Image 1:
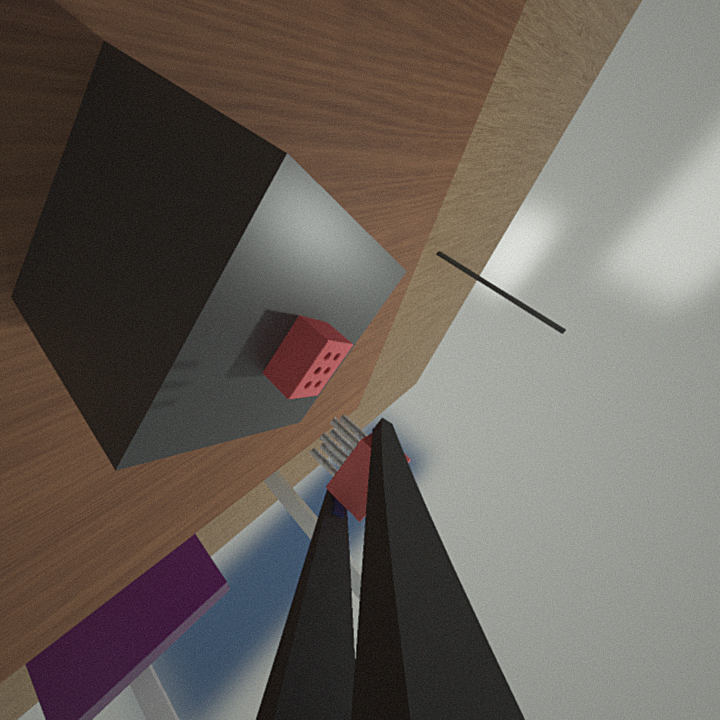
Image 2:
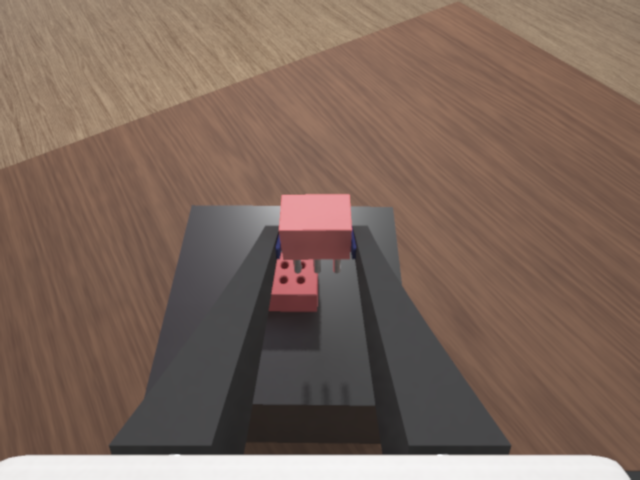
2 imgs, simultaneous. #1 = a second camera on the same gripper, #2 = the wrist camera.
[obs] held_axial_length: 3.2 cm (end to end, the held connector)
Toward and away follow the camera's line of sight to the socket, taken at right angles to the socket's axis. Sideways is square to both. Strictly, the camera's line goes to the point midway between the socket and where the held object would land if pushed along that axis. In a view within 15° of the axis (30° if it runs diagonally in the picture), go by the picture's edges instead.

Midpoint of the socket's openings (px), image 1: (322, 370)
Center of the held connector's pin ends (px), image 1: (327, 433)
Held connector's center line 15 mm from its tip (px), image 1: (353, 458)
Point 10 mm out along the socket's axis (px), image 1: (338, 385)
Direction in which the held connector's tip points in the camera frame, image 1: [-0.74, -0.60, 0.30]
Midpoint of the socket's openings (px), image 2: (284, 272)
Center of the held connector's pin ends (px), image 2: (317, 262)
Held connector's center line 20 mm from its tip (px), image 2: (316, 232)
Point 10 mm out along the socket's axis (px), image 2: (282, 261)
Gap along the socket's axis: 21 mm
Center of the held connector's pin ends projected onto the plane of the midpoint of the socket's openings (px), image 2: (317, 286)
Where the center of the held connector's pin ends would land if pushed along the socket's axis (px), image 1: (294, 399)
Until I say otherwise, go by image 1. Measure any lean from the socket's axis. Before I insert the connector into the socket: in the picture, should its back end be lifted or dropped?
Dropped
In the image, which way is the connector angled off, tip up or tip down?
Tip down
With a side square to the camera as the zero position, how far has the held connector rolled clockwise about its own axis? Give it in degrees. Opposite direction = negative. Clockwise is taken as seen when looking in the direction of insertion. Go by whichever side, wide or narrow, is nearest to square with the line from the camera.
-29
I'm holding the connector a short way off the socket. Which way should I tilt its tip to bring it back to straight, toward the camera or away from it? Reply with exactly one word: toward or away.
away
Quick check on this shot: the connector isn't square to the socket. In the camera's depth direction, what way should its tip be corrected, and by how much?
Away from the camera, 2°
